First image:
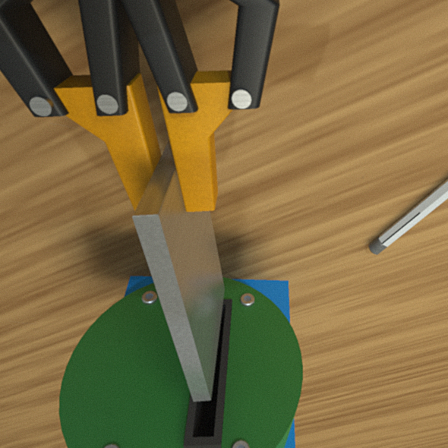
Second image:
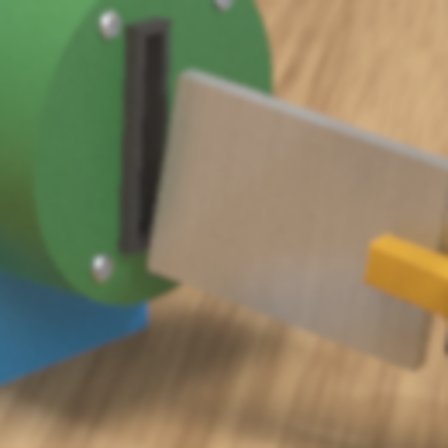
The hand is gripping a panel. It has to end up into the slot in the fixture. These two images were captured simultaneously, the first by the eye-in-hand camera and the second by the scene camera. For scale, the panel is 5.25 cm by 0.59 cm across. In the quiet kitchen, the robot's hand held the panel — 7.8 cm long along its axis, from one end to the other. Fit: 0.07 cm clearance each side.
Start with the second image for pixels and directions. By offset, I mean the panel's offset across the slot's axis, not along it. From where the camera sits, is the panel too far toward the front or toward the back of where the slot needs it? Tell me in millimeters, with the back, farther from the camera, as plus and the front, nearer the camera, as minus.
+3 mm
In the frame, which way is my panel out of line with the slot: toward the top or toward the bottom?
bottom
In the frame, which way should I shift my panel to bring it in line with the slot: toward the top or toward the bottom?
top
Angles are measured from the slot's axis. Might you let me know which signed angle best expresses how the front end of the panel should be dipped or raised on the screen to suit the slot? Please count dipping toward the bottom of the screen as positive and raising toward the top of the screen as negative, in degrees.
+5°
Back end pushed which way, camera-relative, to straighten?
Toward the camera.
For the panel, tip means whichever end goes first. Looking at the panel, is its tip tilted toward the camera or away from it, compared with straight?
toward
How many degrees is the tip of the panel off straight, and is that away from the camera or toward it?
11°, toward the camera
